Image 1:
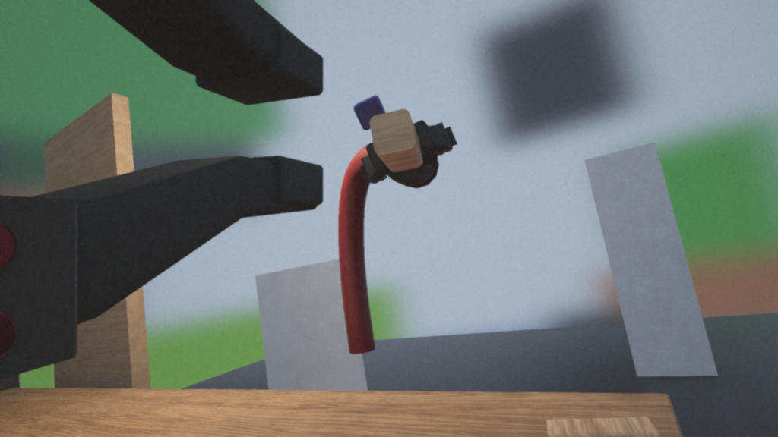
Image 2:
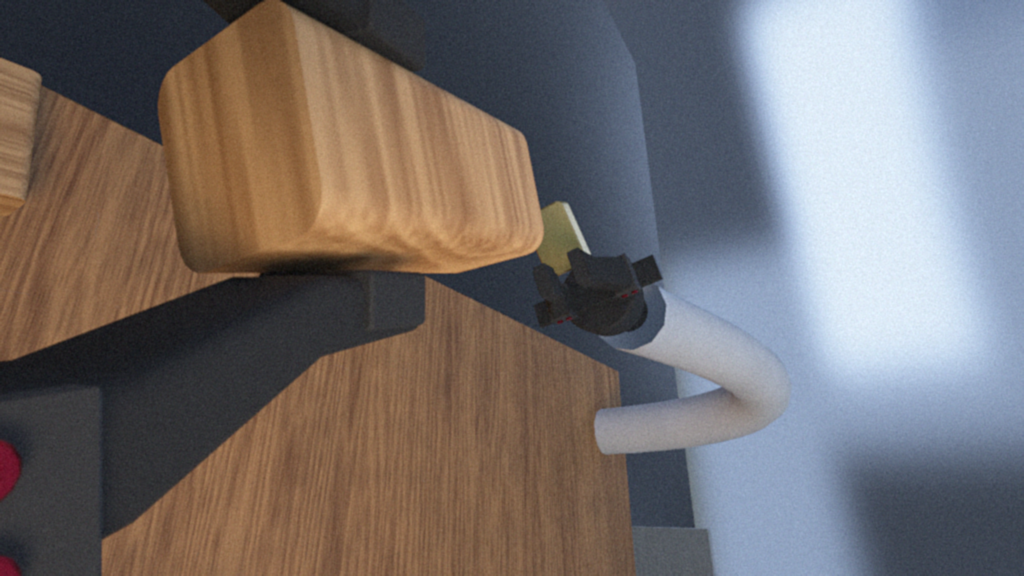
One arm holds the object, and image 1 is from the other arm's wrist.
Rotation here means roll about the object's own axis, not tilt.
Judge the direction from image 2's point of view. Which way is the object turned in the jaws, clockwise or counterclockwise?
Counterclockwise
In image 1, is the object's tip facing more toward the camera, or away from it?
Toward
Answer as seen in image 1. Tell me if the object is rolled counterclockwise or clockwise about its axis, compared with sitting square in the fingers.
Clockwise
